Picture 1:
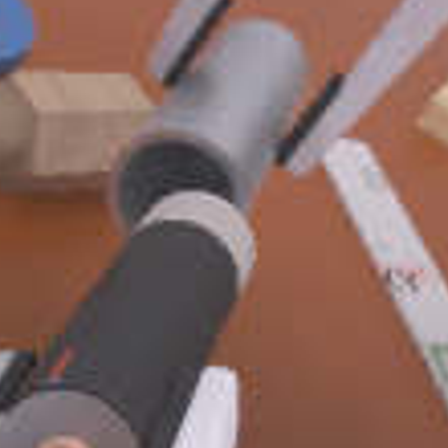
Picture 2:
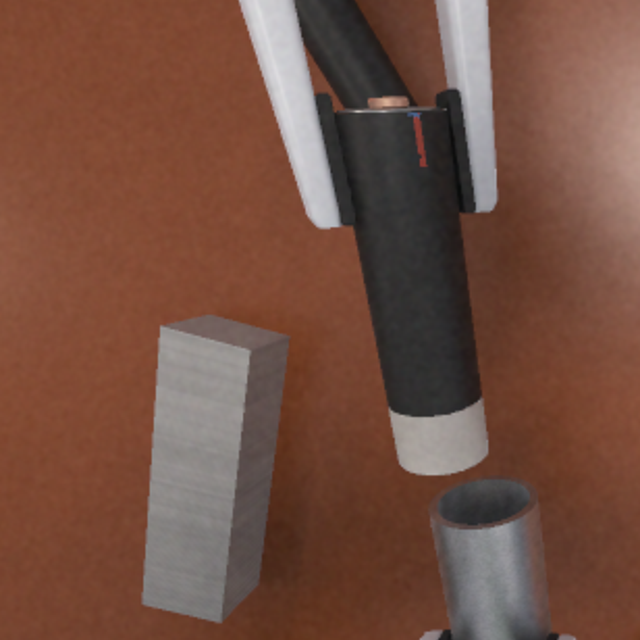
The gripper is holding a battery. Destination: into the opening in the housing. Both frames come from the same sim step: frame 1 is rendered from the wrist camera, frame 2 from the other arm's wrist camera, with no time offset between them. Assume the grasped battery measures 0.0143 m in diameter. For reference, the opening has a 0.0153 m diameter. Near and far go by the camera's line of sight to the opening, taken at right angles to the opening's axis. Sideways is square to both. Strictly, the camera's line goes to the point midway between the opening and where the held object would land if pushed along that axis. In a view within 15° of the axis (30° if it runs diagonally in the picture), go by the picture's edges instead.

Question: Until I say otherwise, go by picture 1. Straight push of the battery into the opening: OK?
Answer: No. Tilt the battery's rear end 2.1° to the far side, pivoting on its tip. Shift the battery 5.3 mm left. Then slide it straight in.
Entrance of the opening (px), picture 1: (175, 197)
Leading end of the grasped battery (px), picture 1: (197, 246)
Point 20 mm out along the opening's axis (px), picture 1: (133, 262)
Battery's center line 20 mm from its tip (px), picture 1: (155, 314)
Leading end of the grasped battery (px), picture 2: (444, 455)
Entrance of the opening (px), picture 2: (483, 500)
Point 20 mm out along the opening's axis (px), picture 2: (467, 387)
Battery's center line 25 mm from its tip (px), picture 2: (420, 302)
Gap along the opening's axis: 8.6 mm
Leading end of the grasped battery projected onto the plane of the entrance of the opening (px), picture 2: (452, 501)
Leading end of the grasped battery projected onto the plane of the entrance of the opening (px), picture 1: (211, 219)
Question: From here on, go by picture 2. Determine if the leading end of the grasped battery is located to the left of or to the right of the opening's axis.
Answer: Left
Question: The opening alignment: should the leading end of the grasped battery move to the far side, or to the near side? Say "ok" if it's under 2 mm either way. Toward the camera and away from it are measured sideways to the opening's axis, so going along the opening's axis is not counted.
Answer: ok
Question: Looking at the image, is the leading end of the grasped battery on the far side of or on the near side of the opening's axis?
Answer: Far side
